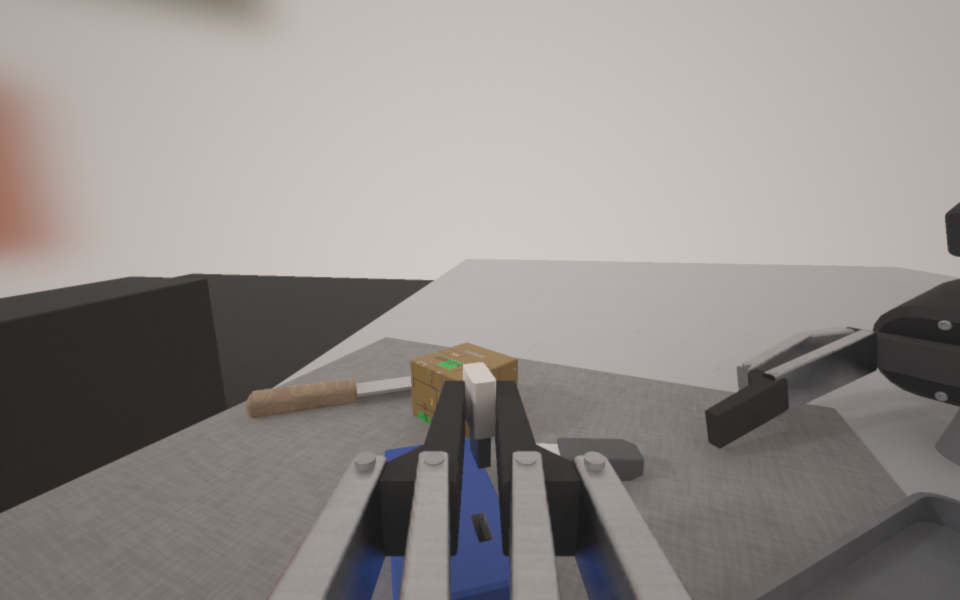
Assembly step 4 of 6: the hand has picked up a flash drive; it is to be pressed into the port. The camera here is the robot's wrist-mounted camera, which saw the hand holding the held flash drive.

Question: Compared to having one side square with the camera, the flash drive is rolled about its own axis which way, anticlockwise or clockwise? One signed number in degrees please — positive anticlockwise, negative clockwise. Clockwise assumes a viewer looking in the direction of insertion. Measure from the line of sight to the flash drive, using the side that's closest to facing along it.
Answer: +14
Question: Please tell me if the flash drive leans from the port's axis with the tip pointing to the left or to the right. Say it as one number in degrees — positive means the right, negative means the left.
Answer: +1
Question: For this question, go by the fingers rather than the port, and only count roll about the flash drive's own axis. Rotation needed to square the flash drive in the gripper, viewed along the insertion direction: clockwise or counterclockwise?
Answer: Clockwise
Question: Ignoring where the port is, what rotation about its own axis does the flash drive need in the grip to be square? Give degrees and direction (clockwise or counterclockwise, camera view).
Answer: 15° clockwise
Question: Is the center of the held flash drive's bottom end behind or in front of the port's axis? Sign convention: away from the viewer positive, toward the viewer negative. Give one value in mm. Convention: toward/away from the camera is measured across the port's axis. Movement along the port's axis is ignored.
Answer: +2.8
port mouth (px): [481, 526]
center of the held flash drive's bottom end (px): [480, 457]
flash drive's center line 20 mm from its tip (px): [479, 404]
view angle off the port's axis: 48°
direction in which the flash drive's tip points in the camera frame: [0.02, 0.97, 0.23]
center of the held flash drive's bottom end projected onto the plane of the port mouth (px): [480, 520]
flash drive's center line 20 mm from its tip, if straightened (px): [480, 404]
